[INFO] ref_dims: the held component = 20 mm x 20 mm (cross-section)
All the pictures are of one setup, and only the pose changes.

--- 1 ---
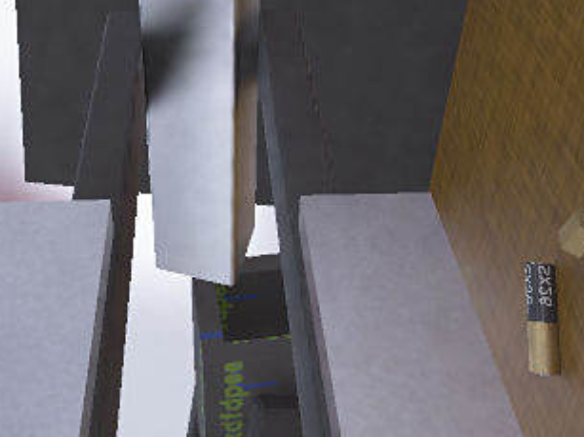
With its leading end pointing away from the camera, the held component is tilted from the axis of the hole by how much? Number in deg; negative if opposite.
+2

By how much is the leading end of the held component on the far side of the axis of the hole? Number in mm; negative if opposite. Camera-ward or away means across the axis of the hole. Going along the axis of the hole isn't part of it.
+2.7
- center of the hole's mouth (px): (258, 303)

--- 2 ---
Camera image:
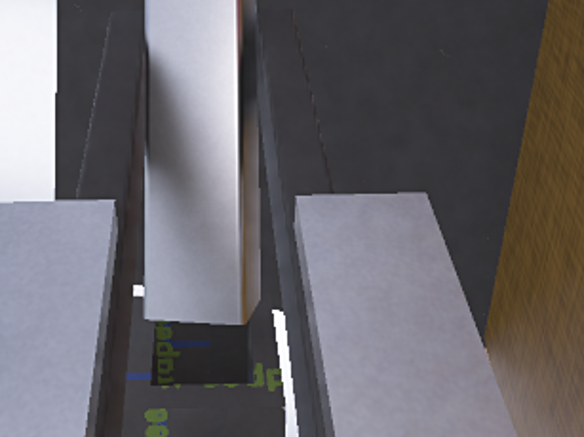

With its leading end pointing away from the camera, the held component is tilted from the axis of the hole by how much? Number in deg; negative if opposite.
-25

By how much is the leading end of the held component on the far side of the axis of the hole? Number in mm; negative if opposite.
-2.2
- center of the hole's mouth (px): (202, 345)
